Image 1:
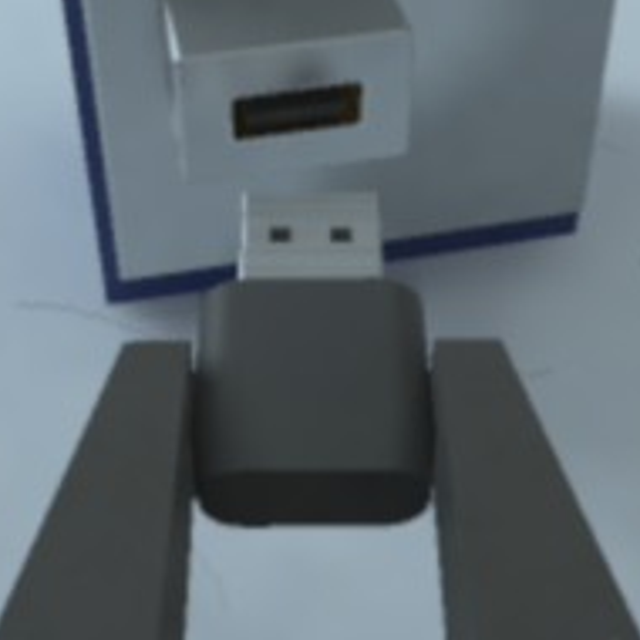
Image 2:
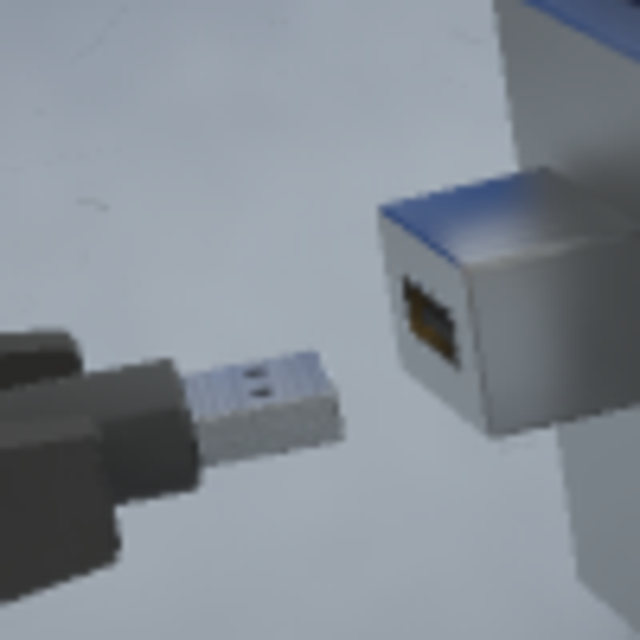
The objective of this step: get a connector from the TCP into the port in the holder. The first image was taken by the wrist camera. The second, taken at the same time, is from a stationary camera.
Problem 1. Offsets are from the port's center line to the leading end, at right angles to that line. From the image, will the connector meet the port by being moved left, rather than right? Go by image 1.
No

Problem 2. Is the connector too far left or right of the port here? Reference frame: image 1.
left

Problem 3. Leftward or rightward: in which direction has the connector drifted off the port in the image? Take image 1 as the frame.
Leftward

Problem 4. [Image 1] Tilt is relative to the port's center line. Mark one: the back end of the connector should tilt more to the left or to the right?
right

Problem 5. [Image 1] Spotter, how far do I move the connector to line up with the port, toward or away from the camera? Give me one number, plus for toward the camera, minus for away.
+4.2 mm

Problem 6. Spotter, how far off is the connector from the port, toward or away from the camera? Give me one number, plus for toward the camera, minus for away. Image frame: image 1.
-4.2 mm
